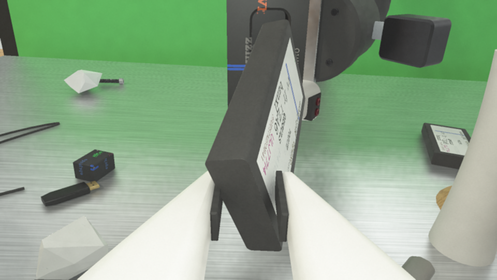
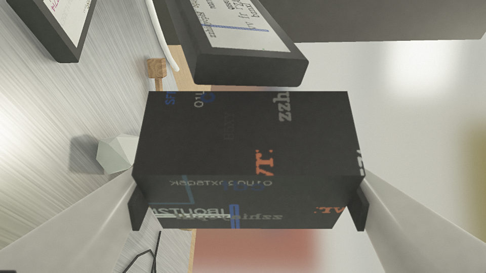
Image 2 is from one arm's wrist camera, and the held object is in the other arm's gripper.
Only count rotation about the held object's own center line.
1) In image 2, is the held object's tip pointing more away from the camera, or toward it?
toward
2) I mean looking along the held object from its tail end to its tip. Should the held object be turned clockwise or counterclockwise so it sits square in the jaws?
clockwise
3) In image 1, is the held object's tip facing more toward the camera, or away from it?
away
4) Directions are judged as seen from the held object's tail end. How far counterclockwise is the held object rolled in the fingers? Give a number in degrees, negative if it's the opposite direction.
17.0
